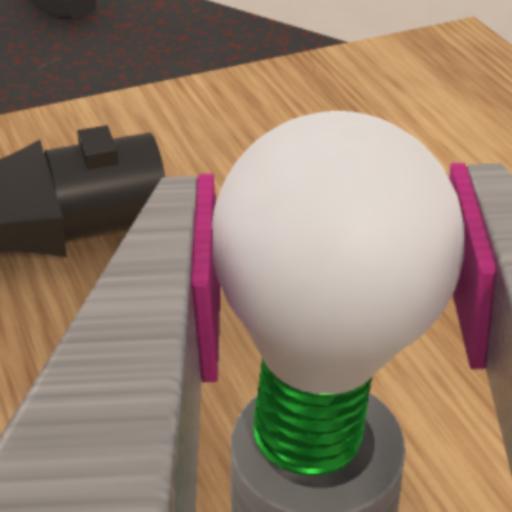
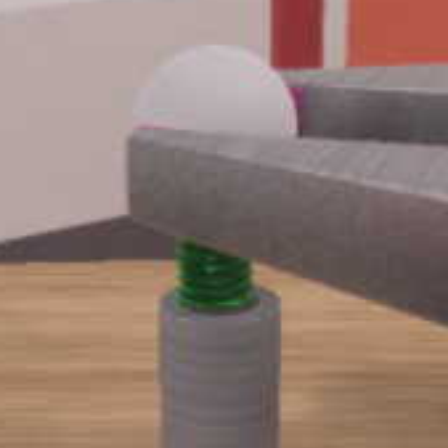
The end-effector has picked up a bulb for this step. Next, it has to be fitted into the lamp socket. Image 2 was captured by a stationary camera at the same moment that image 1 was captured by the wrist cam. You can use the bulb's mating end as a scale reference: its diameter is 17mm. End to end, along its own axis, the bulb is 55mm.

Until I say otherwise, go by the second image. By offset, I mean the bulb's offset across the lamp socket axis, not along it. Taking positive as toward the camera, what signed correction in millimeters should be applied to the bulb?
-1.6 mm

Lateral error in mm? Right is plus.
-1.0 mm

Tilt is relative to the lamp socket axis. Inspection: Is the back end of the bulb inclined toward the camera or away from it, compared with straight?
The back end is inclined 5° away from the camera.

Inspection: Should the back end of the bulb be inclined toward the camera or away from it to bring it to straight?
The back end should be inclined 5° toward the camera.

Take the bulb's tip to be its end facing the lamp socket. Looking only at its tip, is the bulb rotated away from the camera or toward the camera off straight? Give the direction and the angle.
Toward the camera, 5°
